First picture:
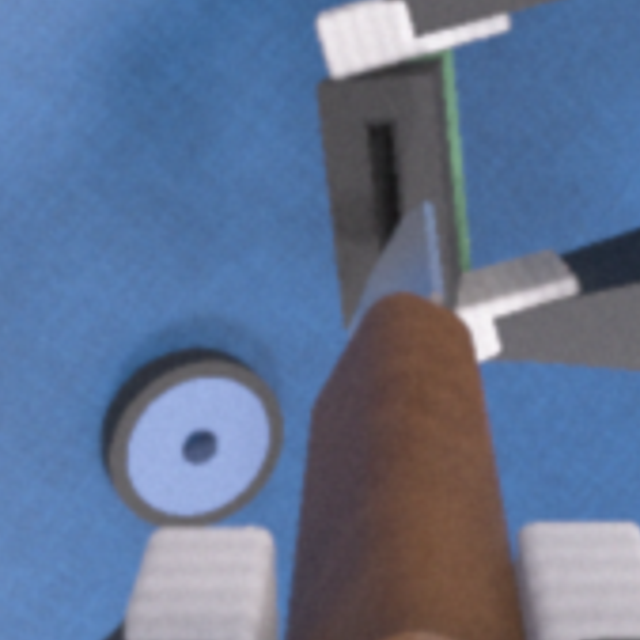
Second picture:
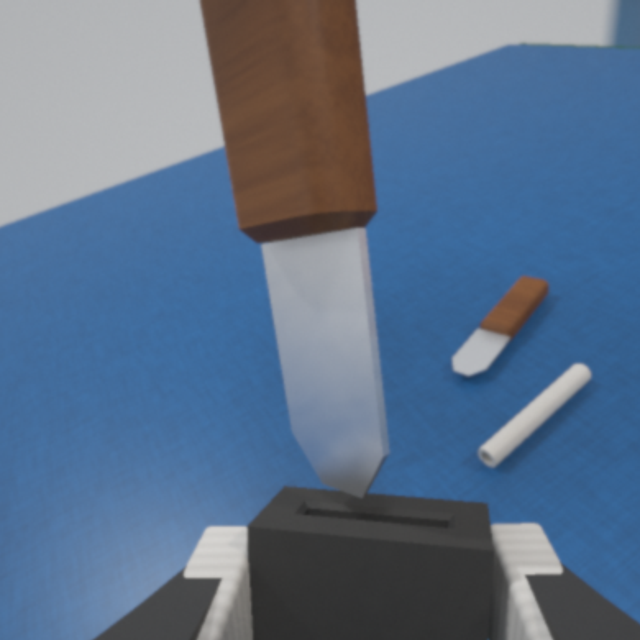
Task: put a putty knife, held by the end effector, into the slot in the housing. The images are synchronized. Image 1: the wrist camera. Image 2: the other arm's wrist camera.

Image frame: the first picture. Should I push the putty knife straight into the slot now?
Not yet. Tilt the putty knife's rear end 6° to the left and 6° toward the top of the picture, pivoting on its tip. Roll it 34° anticlockwise, as seen from its rear end. Move the putty knife 0.9 mm to the left and 4.9 mm toward the top of the picture. Then push it straight in.

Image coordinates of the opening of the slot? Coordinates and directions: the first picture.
(386, 205)

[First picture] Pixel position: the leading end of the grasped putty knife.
(389, 246)

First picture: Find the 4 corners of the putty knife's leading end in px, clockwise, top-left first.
(403, 218), (407, 220), (376, 274), (372, 272)

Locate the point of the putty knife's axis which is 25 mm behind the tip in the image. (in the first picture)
(391, 323)

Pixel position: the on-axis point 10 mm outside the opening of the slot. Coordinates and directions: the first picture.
(378, 222)

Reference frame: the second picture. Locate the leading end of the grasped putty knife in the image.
(343, 490)

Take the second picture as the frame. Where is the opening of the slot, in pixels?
(375, 513)

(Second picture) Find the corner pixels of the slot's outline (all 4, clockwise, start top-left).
(308, 503), (448, 515), (448, 525), (301, 512)

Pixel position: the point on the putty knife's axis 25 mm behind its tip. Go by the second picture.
(321, 328)

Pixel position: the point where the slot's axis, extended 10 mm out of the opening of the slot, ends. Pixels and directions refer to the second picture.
(376, 451)

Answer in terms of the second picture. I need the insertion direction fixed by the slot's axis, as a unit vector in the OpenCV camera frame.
[-0.02, 0.98, 0.19]

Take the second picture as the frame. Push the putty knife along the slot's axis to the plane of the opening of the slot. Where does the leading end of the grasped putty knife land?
(343, 511)

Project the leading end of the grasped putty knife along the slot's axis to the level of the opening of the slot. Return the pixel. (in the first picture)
(392, 239)

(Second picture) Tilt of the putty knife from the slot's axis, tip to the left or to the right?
Right

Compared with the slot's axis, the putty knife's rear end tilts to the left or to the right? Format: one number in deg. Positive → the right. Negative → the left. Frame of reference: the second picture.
-7
